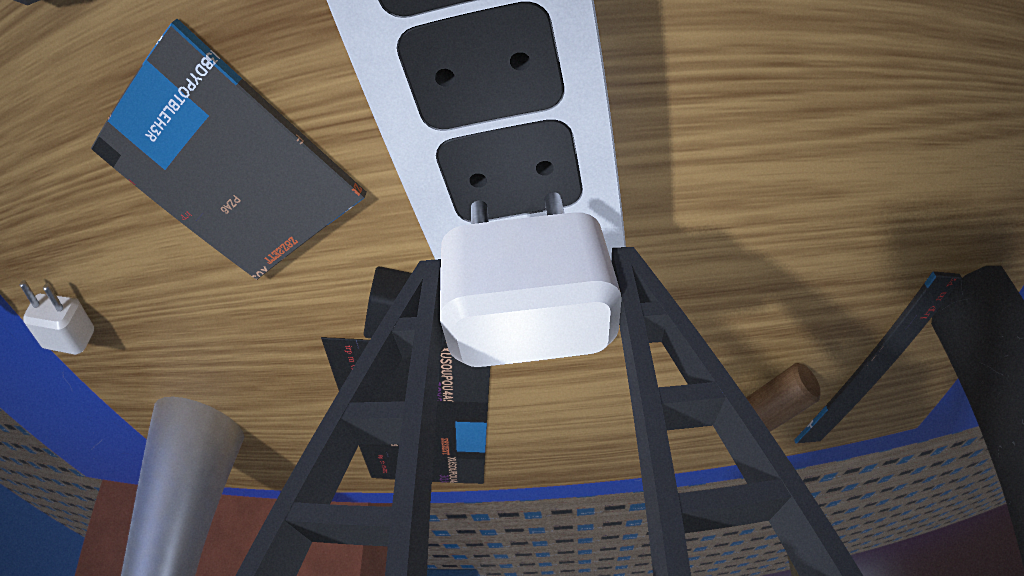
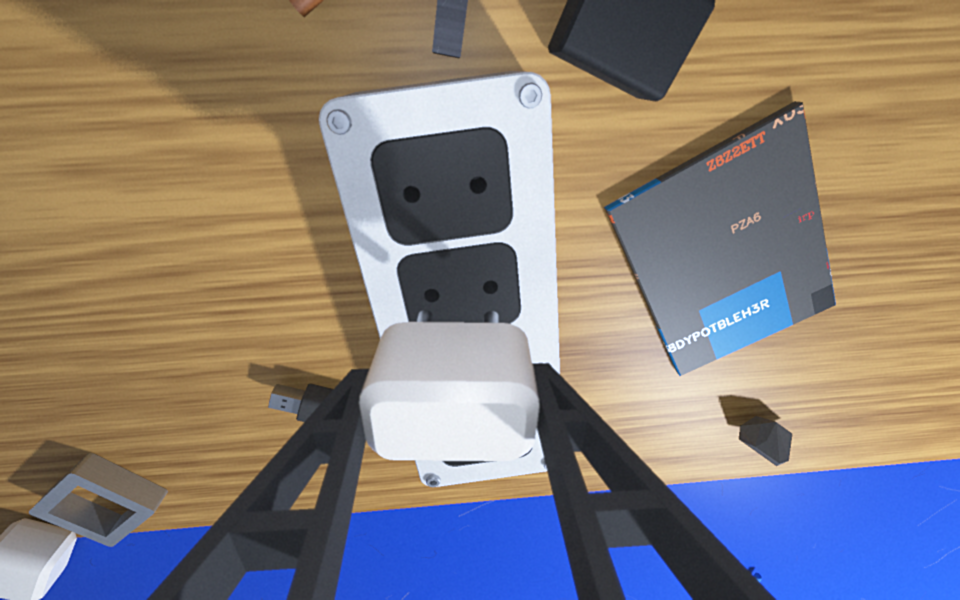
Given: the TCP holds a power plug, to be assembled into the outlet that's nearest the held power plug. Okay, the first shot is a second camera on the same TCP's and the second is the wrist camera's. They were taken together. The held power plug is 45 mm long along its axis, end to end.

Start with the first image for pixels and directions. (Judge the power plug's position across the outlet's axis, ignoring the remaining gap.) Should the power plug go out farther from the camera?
Yes
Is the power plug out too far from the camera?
No
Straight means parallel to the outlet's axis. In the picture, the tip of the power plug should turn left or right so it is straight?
right
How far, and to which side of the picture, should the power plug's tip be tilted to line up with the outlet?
4° to the right
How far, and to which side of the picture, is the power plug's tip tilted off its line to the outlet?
4° to the left
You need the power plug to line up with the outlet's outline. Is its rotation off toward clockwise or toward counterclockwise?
It's off toward clockwise.
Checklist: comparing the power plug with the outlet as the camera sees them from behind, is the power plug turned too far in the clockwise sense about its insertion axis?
Yes
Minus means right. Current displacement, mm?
-1 mm
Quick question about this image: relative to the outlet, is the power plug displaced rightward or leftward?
It's displaced rightward.
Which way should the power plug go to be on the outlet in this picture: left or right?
left
